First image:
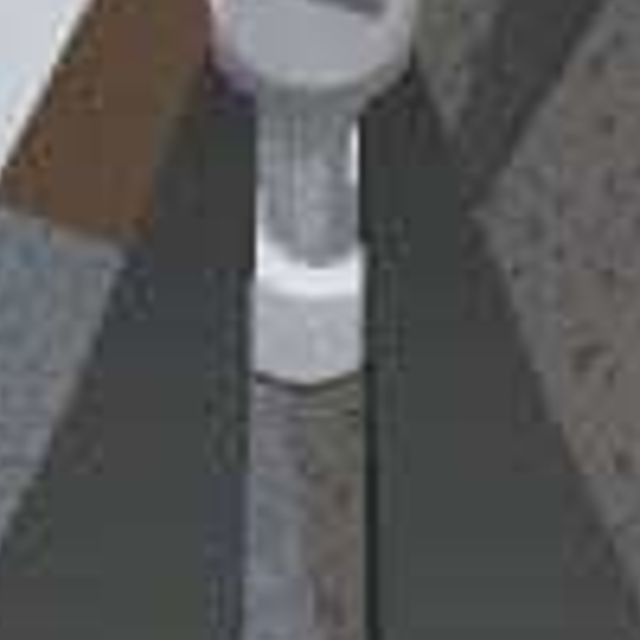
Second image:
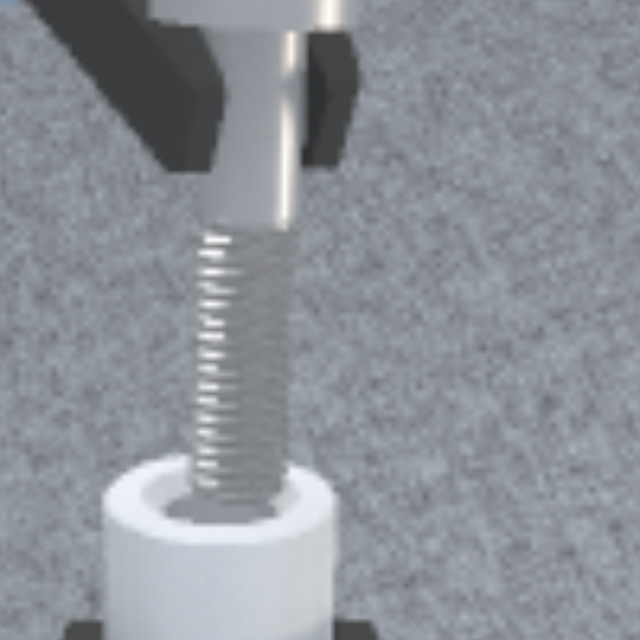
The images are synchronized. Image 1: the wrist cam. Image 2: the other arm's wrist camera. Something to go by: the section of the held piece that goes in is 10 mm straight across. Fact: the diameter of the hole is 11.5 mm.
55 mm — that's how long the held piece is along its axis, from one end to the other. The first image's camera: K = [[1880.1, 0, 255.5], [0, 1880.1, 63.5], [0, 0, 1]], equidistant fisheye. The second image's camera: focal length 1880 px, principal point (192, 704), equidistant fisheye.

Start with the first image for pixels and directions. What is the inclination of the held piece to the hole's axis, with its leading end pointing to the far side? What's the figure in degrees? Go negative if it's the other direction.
1

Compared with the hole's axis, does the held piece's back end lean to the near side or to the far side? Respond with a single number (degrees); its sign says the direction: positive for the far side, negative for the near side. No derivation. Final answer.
-1

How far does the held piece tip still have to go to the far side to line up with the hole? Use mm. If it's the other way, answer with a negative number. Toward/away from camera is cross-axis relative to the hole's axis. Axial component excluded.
1

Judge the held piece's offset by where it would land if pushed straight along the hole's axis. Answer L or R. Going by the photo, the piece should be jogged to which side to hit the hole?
R

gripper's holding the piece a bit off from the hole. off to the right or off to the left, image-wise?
to the left

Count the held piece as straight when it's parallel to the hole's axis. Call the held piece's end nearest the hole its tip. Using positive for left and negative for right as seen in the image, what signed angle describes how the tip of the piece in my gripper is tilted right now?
-2°

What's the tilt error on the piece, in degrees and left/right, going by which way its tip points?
2° right
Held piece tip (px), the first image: (302, 211)
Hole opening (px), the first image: (319, 206)
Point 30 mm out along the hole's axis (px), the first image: (338, 93)
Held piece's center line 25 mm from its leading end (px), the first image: (307, 122)
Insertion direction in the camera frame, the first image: [-0.03, 0.45, 0.89]
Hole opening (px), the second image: (220, 494)
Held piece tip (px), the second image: (237, 485)
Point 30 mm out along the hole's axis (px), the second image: (222, 193)
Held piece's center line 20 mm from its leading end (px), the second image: (244, 288)
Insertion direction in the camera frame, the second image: [0.00, 0.88, 0.48]
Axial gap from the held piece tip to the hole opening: 0 mm
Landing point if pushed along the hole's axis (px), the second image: (237, 488)
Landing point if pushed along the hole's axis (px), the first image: (302, 212)

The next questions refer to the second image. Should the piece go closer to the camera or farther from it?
Closer

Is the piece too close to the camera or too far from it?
Too far
